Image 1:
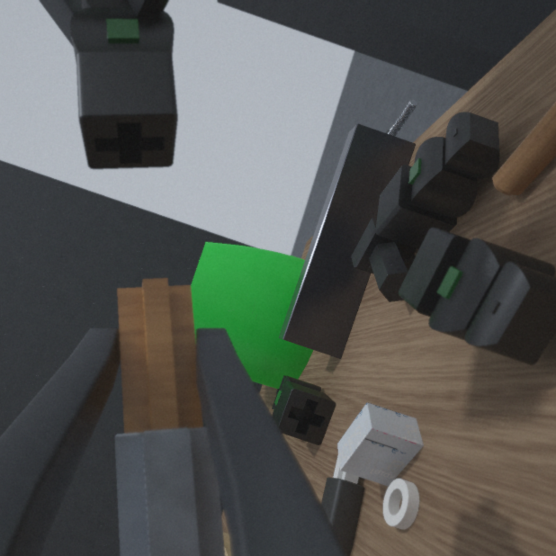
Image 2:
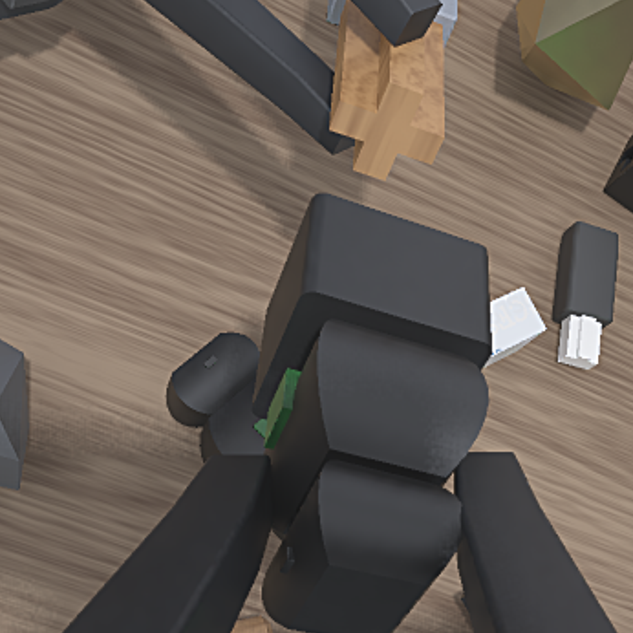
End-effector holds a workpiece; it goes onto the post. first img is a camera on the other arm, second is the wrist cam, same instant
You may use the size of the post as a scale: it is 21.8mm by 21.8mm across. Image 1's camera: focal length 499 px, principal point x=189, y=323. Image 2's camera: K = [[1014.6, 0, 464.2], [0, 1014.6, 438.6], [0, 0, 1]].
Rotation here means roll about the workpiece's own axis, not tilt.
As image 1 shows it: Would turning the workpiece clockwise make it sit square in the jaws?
Yes

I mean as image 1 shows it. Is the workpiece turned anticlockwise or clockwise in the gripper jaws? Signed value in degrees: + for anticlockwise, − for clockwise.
22.8

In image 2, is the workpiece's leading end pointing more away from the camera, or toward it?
Away

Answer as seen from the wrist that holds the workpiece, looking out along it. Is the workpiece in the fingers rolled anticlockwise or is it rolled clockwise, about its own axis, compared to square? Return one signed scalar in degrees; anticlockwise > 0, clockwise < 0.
-22.8
